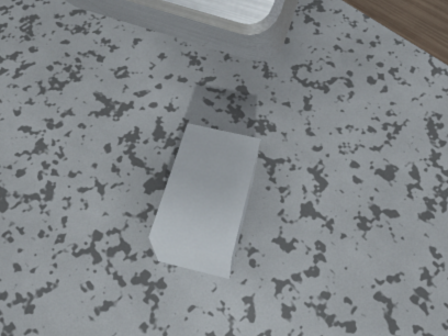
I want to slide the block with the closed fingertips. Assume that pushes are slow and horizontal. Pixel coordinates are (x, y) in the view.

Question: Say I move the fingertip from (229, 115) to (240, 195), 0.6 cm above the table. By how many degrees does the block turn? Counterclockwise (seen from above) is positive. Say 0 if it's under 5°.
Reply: -14
